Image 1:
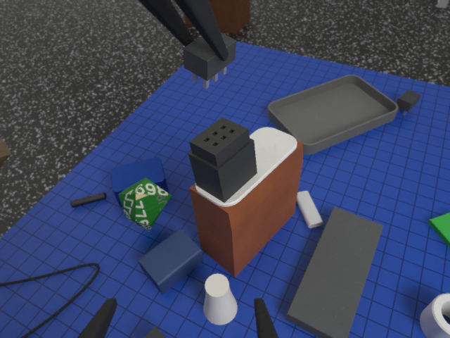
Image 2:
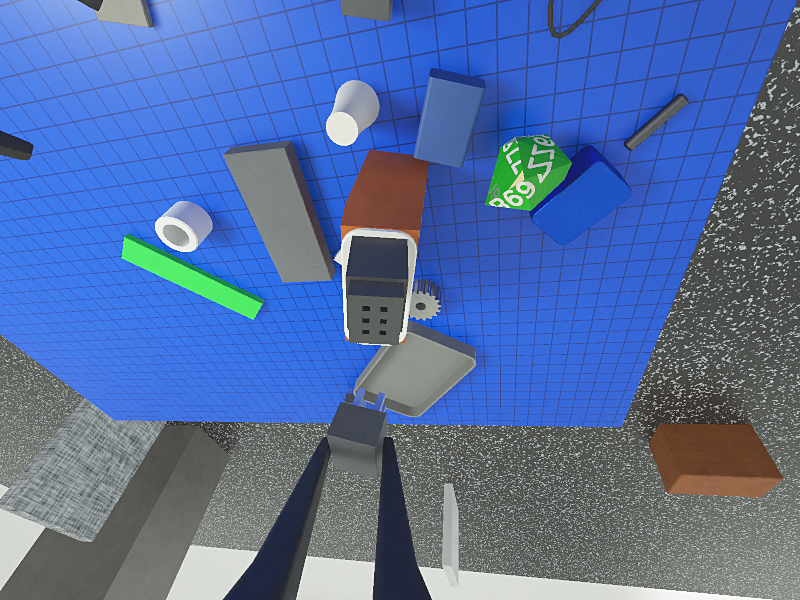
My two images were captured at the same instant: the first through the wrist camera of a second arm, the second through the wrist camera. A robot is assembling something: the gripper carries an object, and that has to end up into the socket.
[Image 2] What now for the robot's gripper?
Tilt the object's back end 15 degrees right, pivoting on its leading end. Twist it 4 degrees clockwise, as seen from its back end. Shift the object 1.4 mm left and 2.1 mm towards the camera. Then guide it straight in.

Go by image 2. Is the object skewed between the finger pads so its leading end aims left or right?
Right
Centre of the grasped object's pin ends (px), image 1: (209, 77)
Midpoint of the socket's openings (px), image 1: (218, 135)
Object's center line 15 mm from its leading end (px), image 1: (209, 55)
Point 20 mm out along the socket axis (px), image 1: (214, 110)
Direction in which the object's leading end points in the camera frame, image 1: [-0.05, 0.59, 0.81]
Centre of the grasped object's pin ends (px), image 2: (373, 404)
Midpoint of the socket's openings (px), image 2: (374, 321)
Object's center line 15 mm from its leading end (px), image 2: (360, 439)
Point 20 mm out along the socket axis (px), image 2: (372, 356)
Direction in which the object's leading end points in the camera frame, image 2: [0.25, -0.65, 0.72]
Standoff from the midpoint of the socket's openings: 41.6 mm
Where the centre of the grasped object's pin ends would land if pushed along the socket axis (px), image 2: (377, 324)
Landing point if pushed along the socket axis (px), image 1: (219, 132)
